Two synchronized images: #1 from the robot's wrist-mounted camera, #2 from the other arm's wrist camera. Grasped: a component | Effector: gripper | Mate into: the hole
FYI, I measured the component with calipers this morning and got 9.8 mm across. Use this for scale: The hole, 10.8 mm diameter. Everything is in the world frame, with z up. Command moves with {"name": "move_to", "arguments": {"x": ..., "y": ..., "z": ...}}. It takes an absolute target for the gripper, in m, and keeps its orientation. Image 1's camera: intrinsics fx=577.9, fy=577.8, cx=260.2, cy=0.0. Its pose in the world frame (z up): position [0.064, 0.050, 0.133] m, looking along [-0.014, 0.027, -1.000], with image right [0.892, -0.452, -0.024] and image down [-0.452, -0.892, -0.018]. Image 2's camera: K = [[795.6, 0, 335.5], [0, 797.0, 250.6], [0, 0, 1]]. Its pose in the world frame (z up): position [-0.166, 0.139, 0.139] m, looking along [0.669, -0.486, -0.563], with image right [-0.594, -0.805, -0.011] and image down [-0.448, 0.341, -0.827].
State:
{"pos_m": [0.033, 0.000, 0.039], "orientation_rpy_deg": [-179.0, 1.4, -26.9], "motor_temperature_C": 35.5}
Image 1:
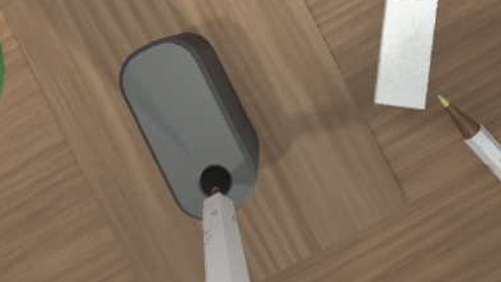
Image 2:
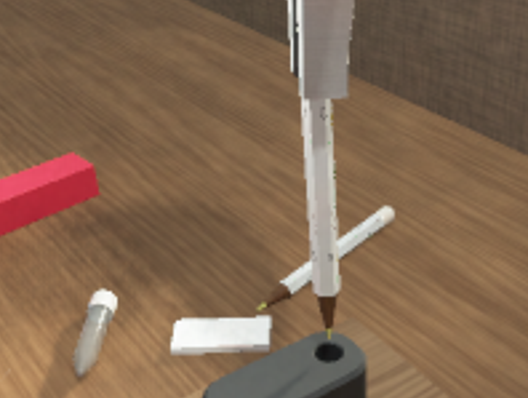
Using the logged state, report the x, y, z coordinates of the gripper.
[0.033, 0.000, 0.039]
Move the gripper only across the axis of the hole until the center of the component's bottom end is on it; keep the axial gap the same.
{"name": "move_to", "arguments": {"x": 0.033, "y": 0.001, "z": 0.039}}
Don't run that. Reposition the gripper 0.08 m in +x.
{"name": "move_to", "arguments": {"x": 0.113, "y": 0.000, "z": 0.039}}
